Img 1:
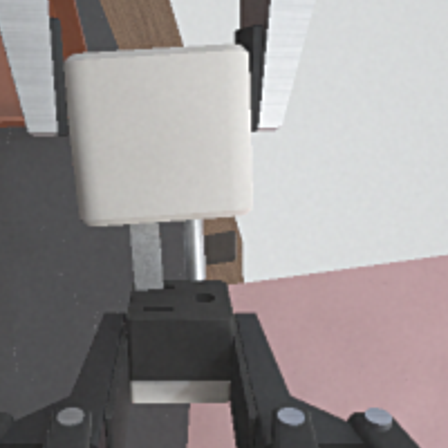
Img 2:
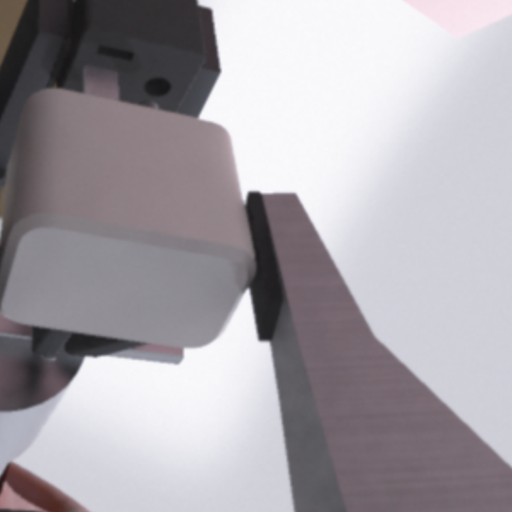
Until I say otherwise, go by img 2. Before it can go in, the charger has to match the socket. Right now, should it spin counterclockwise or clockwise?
clockwise

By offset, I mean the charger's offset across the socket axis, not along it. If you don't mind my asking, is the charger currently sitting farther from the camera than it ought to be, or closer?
farther

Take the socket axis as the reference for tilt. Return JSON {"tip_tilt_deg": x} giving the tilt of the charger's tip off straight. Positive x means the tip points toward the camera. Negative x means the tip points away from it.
{"tip_tilt_deg": -10}

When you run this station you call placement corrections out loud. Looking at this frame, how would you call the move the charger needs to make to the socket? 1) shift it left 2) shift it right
2
